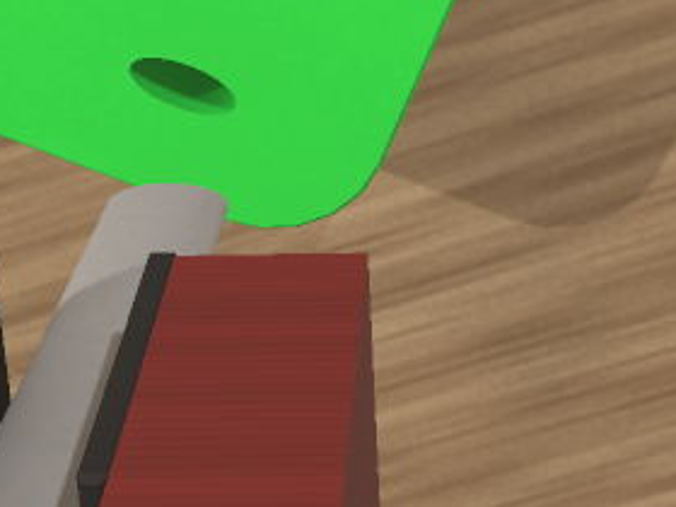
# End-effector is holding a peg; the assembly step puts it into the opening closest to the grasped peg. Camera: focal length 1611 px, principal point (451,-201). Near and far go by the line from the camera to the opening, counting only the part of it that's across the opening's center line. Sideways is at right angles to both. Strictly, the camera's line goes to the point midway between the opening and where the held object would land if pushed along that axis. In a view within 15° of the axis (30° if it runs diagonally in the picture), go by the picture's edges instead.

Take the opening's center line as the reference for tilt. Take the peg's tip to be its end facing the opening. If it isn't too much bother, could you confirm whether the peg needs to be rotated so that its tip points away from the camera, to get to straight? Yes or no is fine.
No
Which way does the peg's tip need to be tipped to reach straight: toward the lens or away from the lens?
Toward the lens, by 4.2°.
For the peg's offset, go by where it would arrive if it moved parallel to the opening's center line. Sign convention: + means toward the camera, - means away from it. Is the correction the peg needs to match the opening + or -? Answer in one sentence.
The correction is -.
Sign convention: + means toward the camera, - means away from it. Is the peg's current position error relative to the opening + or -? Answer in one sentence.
The error is +.
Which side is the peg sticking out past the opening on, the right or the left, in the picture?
right
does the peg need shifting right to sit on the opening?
no
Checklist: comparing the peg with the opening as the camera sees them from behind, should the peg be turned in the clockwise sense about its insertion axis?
Yes
